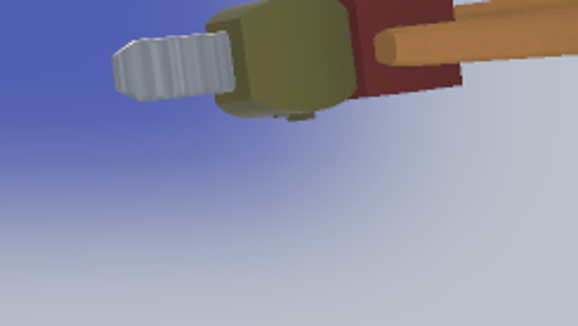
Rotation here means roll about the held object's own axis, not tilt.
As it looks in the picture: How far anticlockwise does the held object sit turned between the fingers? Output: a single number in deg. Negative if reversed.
+7
